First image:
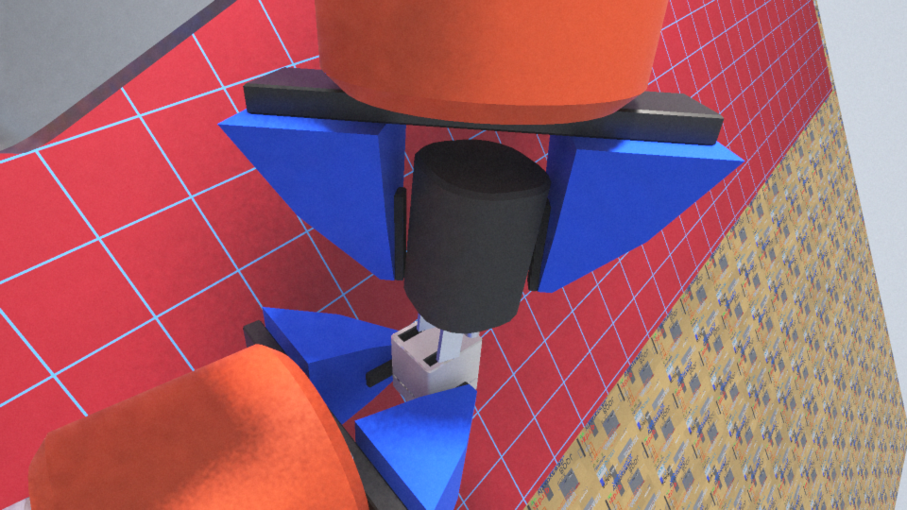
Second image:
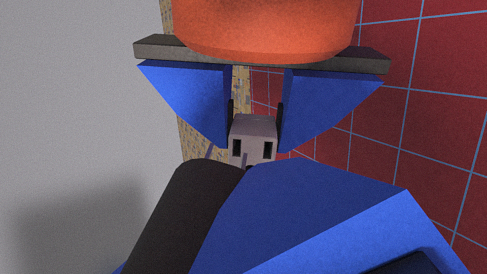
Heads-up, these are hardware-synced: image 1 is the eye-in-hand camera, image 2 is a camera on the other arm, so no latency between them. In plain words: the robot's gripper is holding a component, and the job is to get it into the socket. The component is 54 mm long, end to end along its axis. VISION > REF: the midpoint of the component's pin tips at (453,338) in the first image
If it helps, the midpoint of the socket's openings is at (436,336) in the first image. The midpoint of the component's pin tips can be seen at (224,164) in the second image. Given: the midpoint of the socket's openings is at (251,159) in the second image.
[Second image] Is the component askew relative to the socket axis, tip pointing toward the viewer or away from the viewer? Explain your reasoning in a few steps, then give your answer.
Tip at (224,164)
30 mm back along its center line: (205,228)
If it were straight, that would be at (209,223)
The difference has a component of 5.7 px away from the viewer
At about 2.56 px/mm, that's 5.7 / 2.56 = 2.2 mm
Its back end leans asin(2.2 / 30) = 4° that way, so its tip points toward the viewer
So: toward
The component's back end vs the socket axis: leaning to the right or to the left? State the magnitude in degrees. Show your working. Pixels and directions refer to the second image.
Tip at (224,164)
30 mm back along its center line: (205,228)
If it were straight, that would be at (209,223)
The difference has a component of 3.1 px to the left
At about 3.55 px/mm, that's 3.1 / 3.55 = 0.9 mm
Its back end leans asin(0.9 / 30) = 2° that way, so its tip points to the right
So: left, 2 degrees
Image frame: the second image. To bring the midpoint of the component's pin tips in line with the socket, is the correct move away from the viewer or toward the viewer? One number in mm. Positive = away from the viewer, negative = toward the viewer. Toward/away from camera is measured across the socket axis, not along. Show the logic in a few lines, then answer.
The second image: tip at (224,164), socket at (251,159)
The first image: tip at (453,338), socket at (436,336)
Let g be the gap along the axis, d the offset away from the second image's camera, and s the offset to the right in the second image
s ≈ -10.5 mm
In the second image it looks 2.6 mm out along the axis: 0.53 g + 0.84 d + 0.08 s = 2.6
In the first image it looks 4.7 mm across the axis (right is positive): 0.81 d - 0.59 s = 4.7
Solving: g = 9.4 mm, d = -1.8 mm
So: 1.8
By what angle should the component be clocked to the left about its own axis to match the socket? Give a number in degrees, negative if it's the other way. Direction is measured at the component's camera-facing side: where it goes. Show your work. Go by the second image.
Across its tip, its midline runs from (206,159) to (241,169)
Matched to the socket, that would run from (205,162) to (242,166)
So it's rolled about 13° to the right
So: 13
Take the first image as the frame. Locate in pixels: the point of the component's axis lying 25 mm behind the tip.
(465,267)
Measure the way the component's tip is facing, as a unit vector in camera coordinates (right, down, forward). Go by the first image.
[-0.12, 0.82, 0.56]
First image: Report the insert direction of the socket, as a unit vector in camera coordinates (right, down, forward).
[-0.05, 0.81, 0.58]
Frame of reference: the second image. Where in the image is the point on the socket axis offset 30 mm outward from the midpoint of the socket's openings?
(247,210)
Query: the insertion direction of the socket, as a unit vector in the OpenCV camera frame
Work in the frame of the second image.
[0.07, -0.46, 0.89]
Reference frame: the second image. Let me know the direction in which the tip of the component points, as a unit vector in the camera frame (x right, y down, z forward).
[0.11, -0.52, 0.85]
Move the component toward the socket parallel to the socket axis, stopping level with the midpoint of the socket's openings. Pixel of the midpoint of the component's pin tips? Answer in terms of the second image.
(227,152)
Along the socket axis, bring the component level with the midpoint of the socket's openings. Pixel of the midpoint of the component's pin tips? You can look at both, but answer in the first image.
(451,360)
